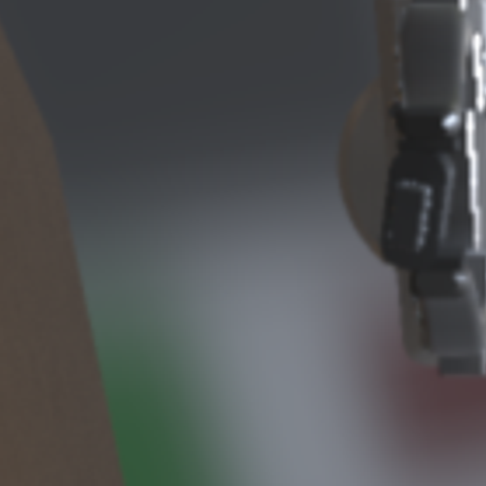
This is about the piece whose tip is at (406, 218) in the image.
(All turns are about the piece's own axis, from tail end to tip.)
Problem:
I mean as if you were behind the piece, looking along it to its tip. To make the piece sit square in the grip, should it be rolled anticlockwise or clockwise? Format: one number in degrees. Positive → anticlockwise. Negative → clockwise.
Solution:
-12
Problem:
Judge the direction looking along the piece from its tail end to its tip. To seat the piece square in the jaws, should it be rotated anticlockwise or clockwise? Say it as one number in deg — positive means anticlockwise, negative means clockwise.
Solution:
-12
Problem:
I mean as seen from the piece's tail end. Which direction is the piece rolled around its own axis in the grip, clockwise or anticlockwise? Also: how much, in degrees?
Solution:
12° anticlockwise
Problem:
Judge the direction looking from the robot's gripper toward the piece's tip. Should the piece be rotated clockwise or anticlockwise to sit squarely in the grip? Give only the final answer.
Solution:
Clockwise
